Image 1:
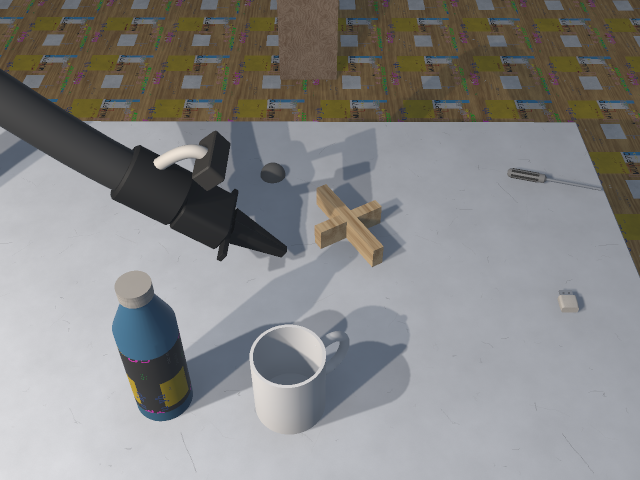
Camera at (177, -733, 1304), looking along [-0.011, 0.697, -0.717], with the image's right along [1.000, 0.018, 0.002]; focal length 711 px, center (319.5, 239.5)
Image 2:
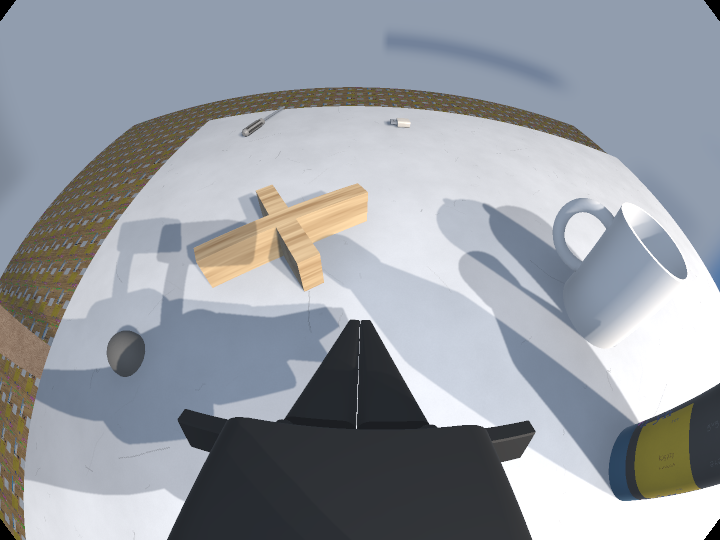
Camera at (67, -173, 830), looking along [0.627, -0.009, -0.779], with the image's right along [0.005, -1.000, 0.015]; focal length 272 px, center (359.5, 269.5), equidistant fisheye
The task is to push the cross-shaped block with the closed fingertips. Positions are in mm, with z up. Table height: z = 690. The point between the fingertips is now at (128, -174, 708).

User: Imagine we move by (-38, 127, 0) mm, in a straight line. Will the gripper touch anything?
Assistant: No

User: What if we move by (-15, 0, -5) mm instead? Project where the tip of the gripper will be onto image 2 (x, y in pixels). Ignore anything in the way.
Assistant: (359, 359)
